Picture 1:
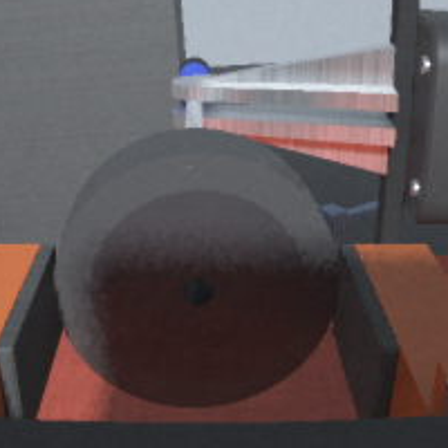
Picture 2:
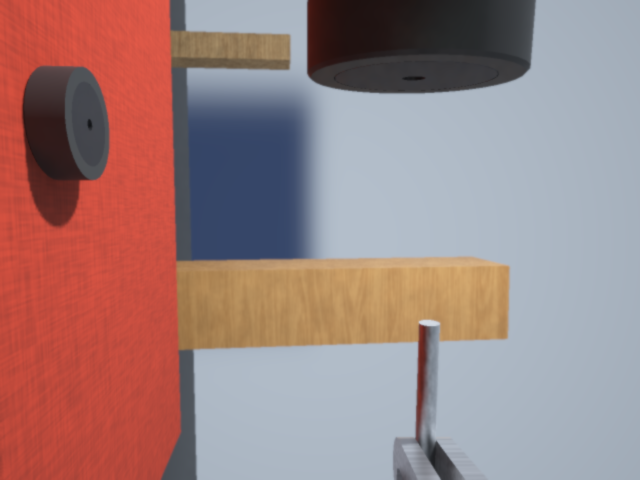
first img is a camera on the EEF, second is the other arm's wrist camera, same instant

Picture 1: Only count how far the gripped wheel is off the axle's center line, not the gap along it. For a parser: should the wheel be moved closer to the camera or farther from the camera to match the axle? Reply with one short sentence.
It should be moved closer to the camera.

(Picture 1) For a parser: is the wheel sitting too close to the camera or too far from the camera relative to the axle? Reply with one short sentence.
It is too far from the camera.

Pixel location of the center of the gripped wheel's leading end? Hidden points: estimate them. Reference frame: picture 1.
(193, 252)

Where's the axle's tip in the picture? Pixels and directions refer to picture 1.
(193, 137)

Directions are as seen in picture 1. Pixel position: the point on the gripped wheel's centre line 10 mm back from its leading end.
(196, 277)

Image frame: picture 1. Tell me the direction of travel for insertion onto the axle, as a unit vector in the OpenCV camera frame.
[0.00, -0.37, 0.93]

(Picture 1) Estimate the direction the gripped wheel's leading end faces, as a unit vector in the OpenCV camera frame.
[-0.05, -0.37, 0.93]

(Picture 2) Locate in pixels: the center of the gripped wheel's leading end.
(413, 78)

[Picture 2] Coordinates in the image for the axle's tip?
(429, 323)

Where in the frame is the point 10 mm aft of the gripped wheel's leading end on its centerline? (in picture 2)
(415, 29)

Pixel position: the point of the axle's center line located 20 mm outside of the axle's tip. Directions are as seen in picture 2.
(432, 237)

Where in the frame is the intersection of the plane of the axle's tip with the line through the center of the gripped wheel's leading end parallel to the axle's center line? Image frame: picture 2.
(406, 323)

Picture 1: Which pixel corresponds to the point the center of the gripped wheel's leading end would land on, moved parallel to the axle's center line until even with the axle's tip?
(194, 158)

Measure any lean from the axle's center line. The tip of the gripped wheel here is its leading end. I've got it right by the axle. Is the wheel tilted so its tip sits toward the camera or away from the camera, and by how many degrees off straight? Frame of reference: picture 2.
Tip away from the camera, 3°

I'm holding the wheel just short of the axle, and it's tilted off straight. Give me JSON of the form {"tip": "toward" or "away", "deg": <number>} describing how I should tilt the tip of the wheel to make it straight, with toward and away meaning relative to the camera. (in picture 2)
{"tip": "toward", "deg": 3}
